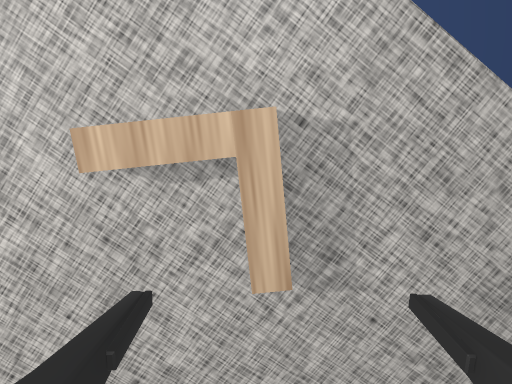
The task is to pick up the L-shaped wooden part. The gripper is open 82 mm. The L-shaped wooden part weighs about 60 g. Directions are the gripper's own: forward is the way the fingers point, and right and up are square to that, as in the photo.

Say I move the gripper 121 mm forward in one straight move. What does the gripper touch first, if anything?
The table

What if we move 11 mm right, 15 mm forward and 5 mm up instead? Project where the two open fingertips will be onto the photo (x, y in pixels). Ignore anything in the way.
(195, 262) and (419, 265)

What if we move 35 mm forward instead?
(178, 254) and (369, 256)
